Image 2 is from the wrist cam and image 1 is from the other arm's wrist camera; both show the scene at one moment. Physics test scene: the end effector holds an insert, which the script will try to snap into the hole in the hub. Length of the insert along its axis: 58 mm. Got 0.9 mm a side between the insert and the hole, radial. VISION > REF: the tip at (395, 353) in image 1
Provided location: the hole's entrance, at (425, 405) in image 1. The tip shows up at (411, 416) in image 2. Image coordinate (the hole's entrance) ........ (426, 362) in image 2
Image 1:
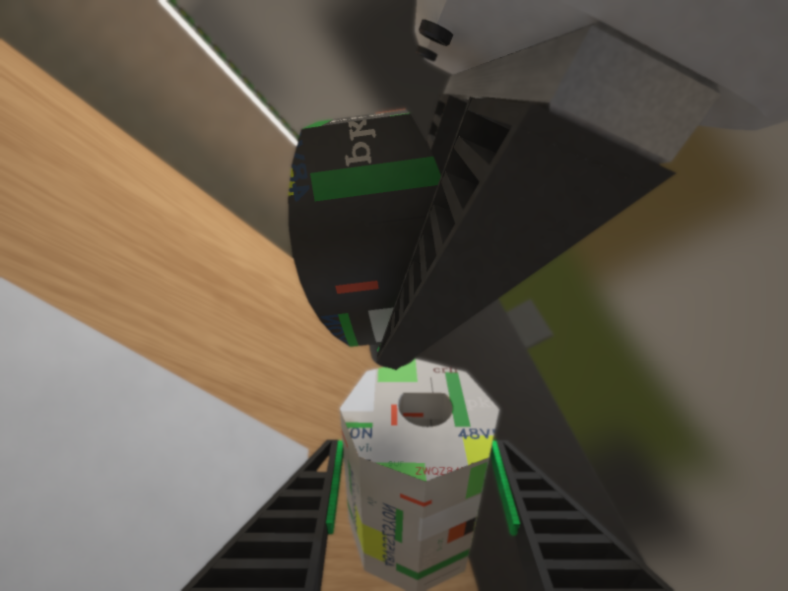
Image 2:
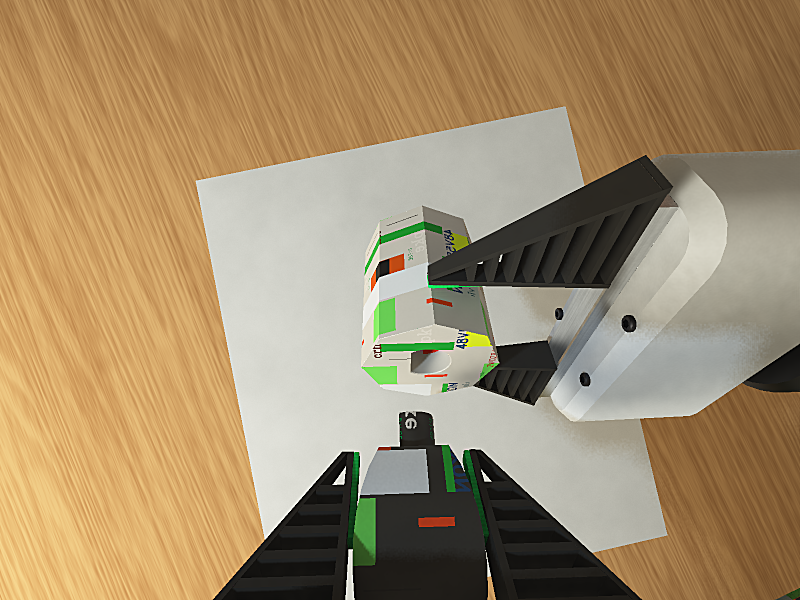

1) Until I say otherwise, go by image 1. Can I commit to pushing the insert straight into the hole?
No. Tilt the insert's rear end 7.9 deg right, pivoting on its tip. Move the insert 9.0 mm right and 4.7 mm towards the camera. Then guide it straight in.
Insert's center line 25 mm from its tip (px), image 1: (382, 270)
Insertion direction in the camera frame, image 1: [-0.01, 0.87, 0.49]
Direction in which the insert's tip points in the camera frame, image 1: [0.13, 0.86, 0.49]
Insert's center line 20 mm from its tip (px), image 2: (414, 488)
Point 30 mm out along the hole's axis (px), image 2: (434, 461)
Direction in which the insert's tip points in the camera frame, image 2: [-0.03, -0.86, 0.51]
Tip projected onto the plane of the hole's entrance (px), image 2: (409, 376)
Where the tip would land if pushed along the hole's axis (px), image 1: (394, 391)
